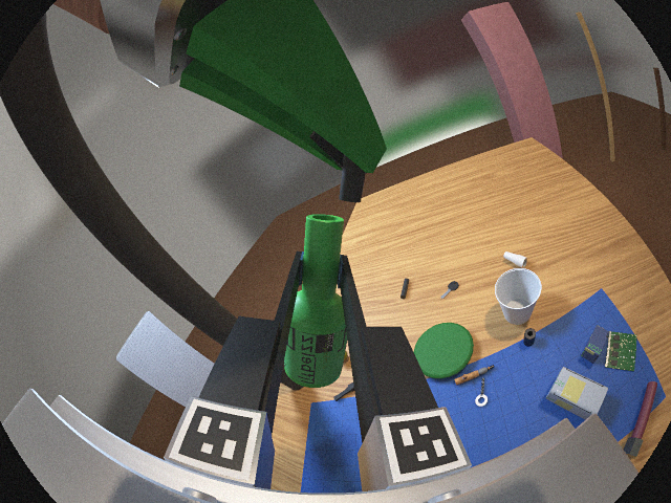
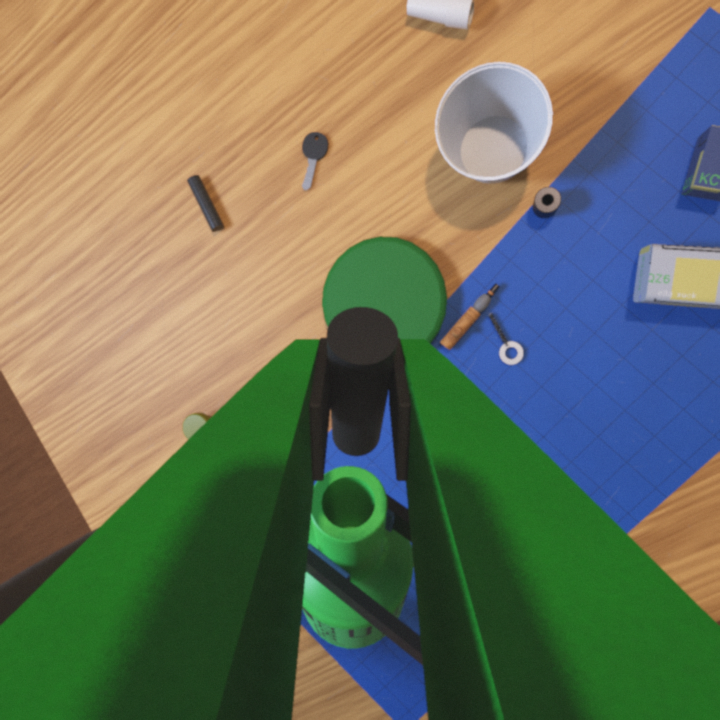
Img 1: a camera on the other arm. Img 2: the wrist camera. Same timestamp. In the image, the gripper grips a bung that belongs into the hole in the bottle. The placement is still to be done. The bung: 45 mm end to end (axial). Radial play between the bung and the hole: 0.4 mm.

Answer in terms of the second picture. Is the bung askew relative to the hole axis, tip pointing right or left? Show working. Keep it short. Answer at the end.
Tip at (356, 434)
30 mm back along its center line: (359, 373)
If it were straight, that would be at (355, 374)
The difference has a component of 4.6 px right
At about 4.52 px/mm, that's 4.6 / 4.52 = 1.0 mm
Its tail end leans asin(1.0 / 30) = 2° that way, so its tip points left
Answer: left

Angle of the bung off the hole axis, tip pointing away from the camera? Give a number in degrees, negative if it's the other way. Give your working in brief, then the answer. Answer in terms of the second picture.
If it were straight, the bung would be seen about 26° from end-on
It's seen about 26° from end-on
Its tail end leans 26 - 26 = 0°
Answer: 0

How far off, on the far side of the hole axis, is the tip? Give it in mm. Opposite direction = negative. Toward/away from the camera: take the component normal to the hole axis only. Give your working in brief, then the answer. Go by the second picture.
The second picture: tip at (356, 434), hole at (348, 502)
The first picture: tip at (349, 200), hole at (325, 217)
Let g be the gap along the axis, d the offset away from the second picture's camera, and s the offset to the right in the second picture
s ≈ 2.6 mm
In the second picture it looks 17.4 mm out along the axis: 0.33 g + 0.94 d - 0.02 s = 17.4
In the first picture it looks 11.3 mm out along the axis: 0.98 g + 0.12 d - 0.15 s = 11.3
Solving: g = 10.1 mm, d = 15.0 mm
Answer: 15.0
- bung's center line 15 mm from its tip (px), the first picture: (353, 174)
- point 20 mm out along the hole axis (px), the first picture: (328, 181)
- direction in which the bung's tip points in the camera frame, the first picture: [-0.12, 0.93, 0.35]
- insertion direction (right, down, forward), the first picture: [-0.10, 0.94, 0.32]
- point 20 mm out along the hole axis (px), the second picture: (346, 473)
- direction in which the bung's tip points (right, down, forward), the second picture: [-0.03, 0.55, 0.83]
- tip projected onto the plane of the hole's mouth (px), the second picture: (356, 450)
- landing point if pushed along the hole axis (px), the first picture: (347, 217)

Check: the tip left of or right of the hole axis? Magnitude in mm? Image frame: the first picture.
right, 12.7 mm

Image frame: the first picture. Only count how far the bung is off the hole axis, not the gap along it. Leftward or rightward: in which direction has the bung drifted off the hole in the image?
Rightward
